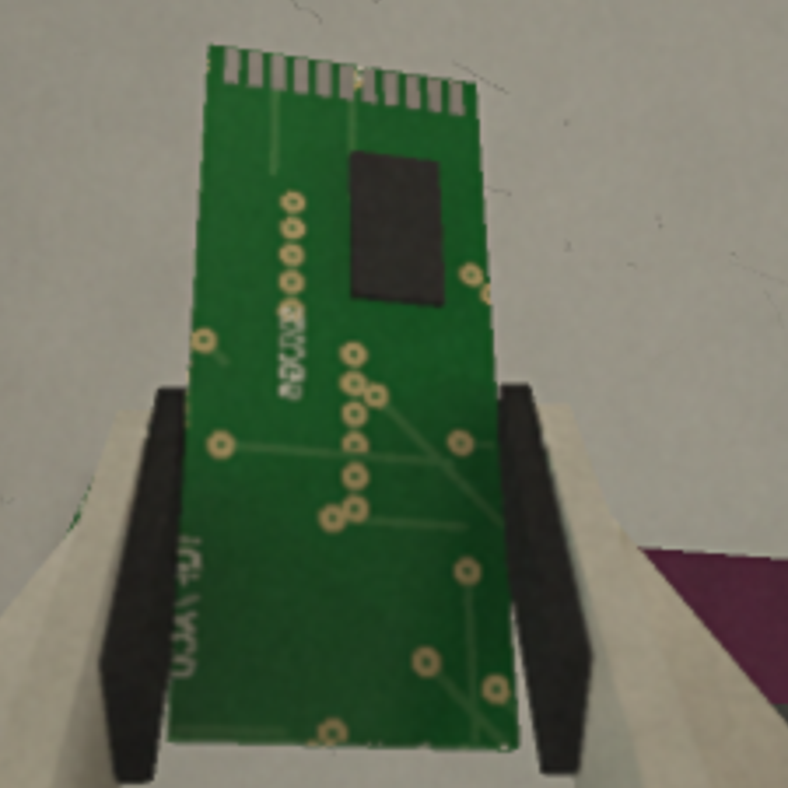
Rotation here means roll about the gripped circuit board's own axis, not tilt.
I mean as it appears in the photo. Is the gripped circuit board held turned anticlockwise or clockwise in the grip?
clockwise
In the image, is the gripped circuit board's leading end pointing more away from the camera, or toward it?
away
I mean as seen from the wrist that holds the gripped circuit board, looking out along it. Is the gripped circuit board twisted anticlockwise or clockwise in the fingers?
clockwise
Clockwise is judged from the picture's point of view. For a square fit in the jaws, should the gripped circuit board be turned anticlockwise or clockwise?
anticlockwise
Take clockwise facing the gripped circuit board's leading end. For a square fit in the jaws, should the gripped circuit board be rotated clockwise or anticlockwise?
clockwise
